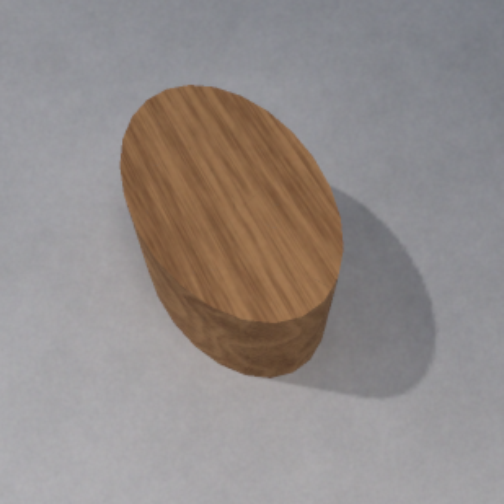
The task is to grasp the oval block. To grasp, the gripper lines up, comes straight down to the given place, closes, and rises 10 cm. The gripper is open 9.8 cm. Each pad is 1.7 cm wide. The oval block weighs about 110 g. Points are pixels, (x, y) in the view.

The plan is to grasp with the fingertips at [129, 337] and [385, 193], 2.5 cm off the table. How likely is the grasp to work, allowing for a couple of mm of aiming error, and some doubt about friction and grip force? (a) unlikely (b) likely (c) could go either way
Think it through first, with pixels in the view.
Way in: clear.
The fingers overlap it by 1.7 cm from their tips.
Width at the pads: 5.7 cm
Once gripped, the pads press on it about 10° from head-on.
Weight: about 110 g
Center of mass: [230, 231], 1.8 cm horizontally from the middle of where it's gripped
The pads can hold that.
Answer: b
